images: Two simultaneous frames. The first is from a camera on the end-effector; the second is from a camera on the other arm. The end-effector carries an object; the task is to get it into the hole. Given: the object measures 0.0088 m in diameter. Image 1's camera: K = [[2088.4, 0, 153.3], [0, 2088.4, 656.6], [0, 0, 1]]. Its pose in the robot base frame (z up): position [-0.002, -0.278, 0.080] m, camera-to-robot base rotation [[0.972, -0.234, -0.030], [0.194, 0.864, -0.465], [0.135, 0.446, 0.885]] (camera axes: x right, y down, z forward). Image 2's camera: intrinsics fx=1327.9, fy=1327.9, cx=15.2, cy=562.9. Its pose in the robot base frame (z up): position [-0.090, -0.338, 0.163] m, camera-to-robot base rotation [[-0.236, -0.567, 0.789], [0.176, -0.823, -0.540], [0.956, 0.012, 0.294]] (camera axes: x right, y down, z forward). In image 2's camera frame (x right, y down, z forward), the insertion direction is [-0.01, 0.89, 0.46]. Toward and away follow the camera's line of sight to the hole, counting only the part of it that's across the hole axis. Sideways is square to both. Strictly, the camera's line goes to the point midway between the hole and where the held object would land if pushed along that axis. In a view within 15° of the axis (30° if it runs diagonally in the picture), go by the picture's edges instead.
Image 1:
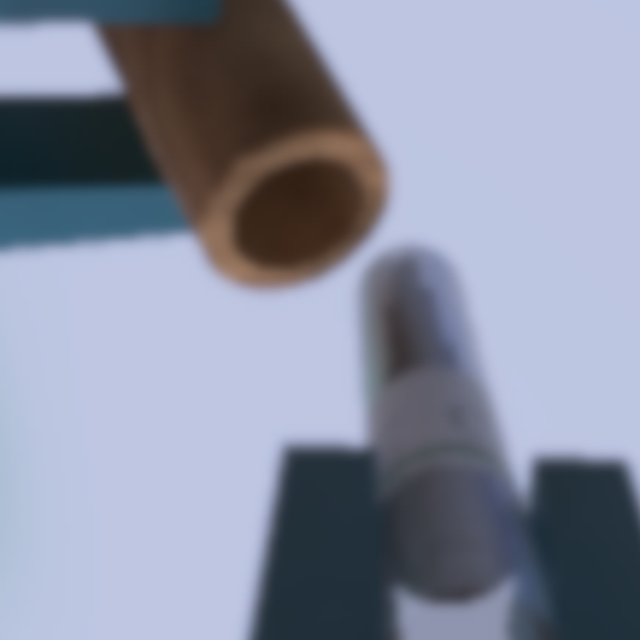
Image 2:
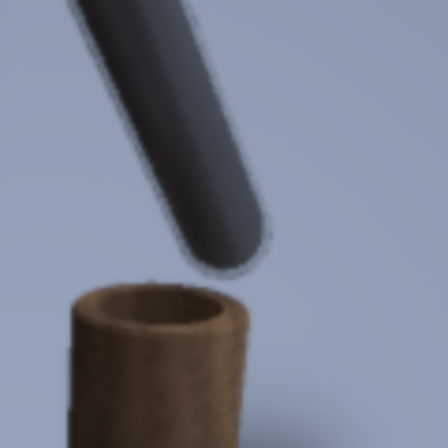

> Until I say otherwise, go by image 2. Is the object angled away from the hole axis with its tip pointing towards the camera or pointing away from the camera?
away

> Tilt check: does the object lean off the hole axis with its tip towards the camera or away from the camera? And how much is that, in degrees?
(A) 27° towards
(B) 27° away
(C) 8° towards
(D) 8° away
B

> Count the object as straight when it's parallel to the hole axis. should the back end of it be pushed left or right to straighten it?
right

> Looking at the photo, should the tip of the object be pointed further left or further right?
It should be pointed further left.

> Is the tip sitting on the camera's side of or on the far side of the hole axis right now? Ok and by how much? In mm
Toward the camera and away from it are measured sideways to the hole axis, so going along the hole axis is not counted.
11.4 mm to the far side

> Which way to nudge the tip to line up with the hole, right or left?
left

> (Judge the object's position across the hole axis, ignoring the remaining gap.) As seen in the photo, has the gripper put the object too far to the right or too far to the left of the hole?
It has put it too far to the right.
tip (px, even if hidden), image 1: [407, 285]
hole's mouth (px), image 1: [297, 215]
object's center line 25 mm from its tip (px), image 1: [423, 379]
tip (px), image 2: [239, 265]
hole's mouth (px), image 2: [160, 306]
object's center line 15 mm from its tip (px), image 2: [186, 140]
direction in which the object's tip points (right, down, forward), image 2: [0.42, 0.57, 0.71]
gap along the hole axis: 1.0 mm
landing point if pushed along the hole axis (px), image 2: [238, 275]
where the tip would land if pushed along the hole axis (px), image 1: [403, 278]

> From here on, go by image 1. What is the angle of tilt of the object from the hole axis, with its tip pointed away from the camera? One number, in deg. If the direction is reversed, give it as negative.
+34

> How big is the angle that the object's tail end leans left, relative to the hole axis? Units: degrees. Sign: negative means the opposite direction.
+6

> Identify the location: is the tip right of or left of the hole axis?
right
